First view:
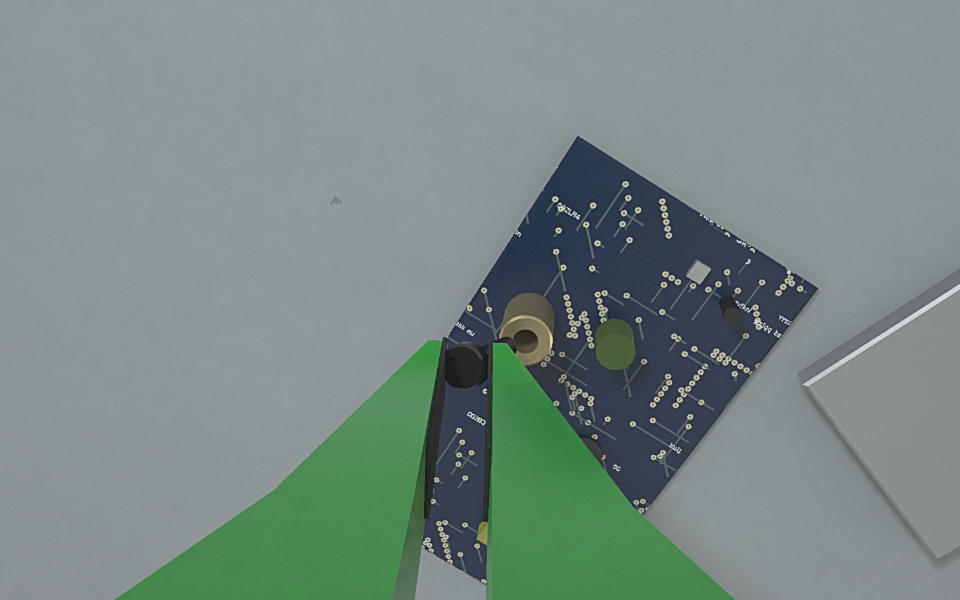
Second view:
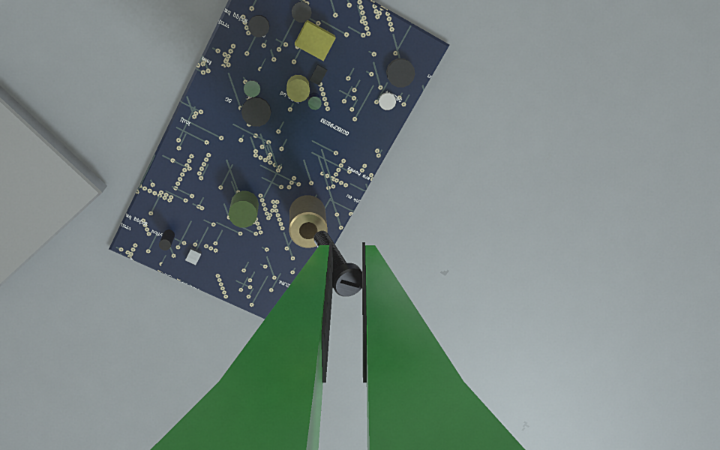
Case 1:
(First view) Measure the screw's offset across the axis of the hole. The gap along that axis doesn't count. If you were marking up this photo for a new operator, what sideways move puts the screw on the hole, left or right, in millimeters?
Right, 3 mm
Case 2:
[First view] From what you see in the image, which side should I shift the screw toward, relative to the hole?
The right
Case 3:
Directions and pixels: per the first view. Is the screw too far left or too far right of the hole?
left
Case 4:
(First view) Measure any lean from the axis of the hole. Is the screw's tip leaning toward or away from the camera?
It's leaning away from the camera.
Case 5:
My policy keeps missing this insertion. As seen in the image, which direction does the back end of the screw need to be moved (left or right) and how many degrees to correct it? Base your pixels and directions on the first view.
Right, 17 degrees
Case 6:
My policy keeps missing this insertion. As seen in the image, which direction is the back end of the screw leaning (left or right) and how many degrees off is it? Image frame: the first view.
Left, 17 degrees
